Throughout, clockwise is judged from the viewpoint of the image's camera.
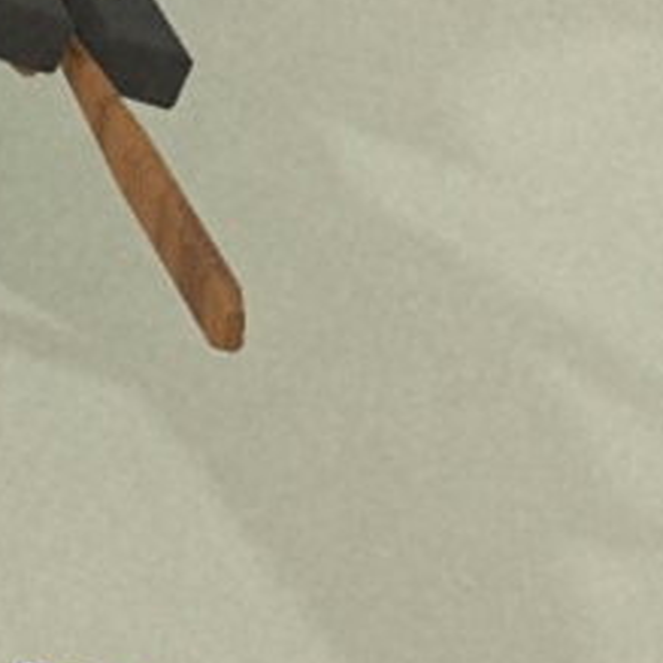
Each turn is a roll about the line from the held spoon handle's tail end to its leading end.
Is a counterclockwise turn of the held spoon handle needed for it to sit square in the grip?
No
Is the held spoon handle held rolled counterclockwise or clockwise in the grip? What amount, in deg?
Counterclockwise, 20°
